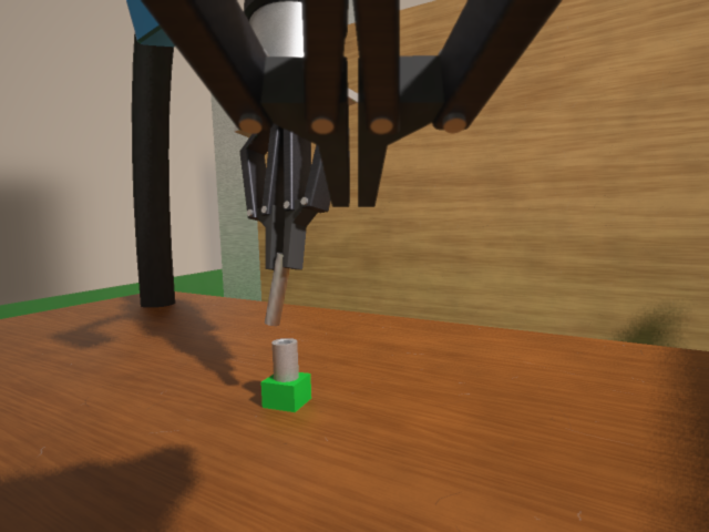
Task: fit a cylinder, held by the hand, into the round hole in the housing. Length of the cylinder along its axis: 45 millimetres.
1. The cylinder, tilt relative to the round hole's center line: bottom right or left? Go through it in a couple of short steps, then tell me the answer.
Bottom at (272, 323)
30 mm back along its center line: (280, 278)
If it were straight, that would be at (269, 277)
The difference has a component of 10.7 px right
At about 1.6 px/mm, that's 10.7 / 1.6 = 6.7 mm
Its upper end leans asin(6.7 / 30) = 13° that way, so its bottom points left
Final answer: left
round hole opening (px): (284, 341)
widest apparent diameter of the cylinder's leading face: 15 px
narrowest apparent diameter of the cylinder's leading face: 4 px
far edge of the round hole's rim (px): (284, 339)
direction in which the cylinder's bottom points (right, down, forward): [-0.19, 0.97, 0.12]
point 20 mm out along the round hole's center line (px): (283, 311)
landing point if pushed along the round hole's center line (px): (273, 345)
